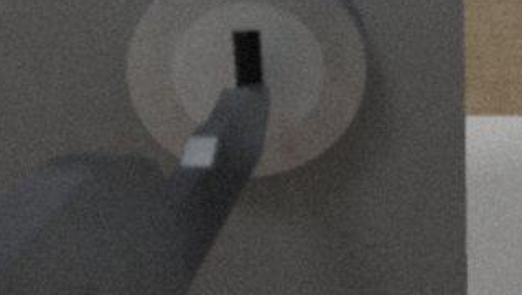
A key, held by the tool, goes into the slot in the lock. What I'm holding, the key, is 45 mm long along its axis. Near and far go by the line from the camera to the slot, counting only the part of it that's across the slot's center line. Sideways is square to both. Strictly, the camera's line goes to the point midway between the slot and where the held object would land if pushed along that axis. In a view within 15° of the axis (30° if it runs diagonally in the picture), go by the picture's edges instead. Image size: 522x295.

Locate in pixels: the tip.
(257, 96)

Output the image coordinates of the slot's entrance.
(249, 72)

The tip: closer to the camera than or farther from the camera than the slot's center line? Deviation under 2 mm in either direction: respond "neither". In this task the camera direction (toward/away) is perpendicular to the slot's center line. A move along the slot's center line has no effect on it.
neither

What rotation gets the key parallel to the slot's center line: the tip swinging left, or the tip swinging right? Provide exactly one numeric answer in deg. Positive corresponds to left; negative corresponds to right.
5

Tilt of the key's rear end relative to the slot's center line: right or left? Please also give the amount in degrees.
left, 5 deg

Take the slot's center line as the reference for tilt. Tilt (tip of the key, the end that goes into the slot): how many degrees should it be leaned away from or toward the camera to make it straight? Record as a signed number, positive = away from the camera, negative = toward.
7°

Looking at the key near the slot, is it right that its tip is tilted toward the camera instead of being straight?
Yes

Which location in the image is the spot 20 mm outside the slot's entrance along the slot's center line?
(191, 190)

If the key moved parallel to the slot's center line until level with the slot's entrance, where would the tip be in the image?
(263, 83)

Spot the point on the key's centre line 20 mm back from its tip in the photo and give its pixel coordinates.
(160, 249)

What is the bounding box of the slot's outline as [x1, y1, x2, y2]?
[231, 29, 266, 114]
